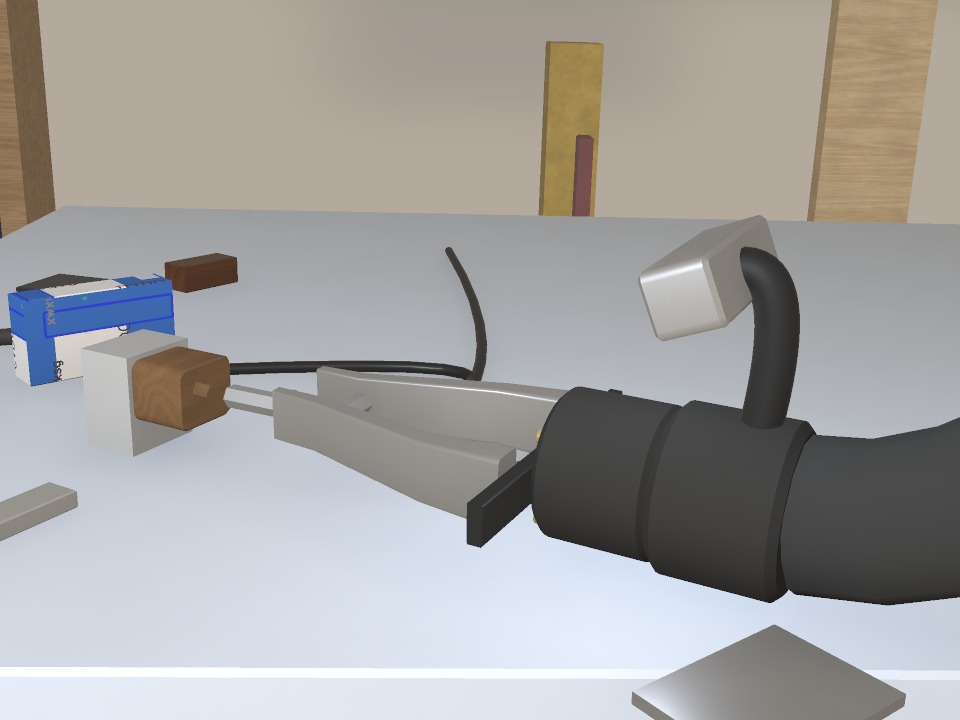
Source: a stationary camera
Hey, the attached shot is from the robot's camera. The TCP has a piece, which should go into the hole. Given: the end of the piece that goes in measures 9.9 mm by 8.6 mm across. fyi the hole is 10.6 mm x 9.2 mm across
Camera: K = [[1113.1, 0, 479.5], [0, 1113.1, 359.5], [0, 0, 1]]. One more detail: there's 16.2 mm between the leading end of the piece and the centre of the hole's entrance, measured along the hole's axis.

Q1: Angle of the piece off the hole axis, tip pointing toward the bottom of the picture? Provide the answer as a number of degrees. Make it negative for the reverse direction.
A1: 1
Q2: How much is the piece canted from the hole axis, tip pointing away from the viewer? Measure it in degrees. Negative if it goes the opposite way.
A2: -2
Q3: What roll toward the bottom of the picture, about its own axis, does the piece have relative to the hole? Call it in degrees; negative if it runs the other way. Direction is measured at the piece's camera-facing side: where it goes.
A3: 2
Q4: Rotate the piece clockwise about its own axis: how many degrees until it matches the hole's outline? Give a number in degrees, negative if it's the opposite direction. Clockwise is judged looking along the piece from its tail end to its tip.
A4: 2
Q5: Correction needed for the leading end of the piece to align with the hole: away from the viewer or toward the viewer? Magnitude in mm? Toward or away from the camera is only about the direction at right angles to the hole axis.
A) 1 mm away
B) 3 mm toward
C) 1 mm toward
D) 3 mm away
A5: A
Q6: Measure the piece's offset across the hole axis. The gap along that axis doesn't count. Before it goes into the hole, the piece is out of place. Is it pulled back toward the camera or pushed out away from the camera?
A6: Pulled back
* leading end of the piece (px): (229,395)
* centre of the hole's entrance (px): (201,388)
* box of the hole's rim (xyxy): [193, 377, 209, 400]
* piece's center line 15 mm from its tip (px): (259,401)
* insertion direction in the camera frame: [-0.88, -0.16, 0.45]
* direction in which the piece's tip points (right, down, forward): [-0.90, -0.15, 0.41]
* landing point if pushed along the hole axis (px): (199,388)
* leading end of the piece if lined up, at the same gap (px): (231,395)
